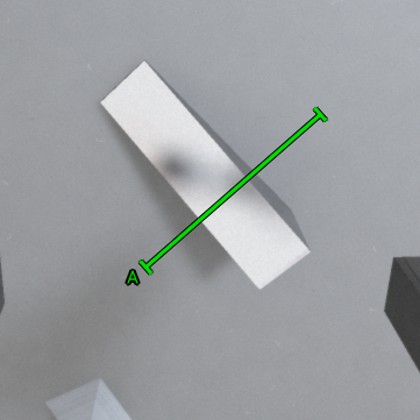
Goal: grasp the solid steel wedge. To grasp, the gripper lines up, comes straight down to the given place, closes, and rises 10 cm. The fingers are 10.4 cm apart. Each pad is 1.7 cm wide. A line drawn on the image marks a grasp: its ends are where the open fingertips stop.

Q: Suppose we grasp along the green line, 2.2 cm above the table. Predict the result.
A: It's held firmly, and lifts cleanly.
